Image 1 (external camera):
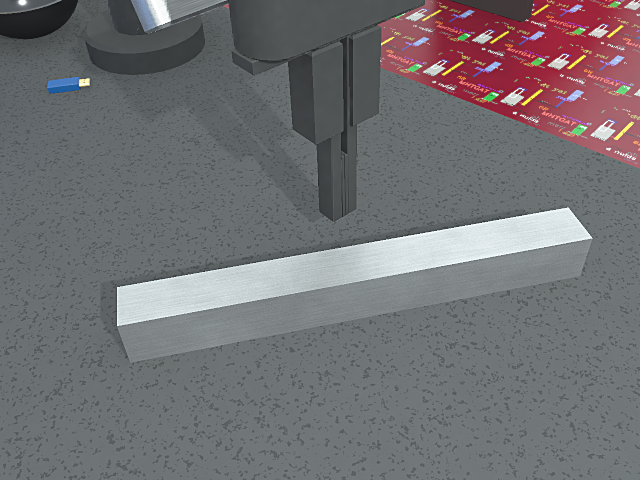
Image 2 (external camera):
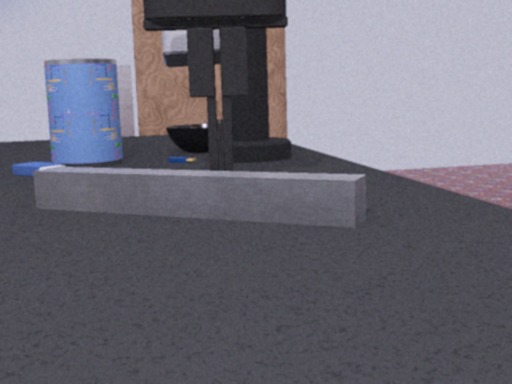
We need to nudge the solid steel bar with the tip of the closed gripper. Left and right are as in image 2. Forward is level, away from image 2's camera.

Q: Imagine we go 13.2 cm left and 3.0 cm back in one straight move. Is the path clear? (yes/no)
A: no
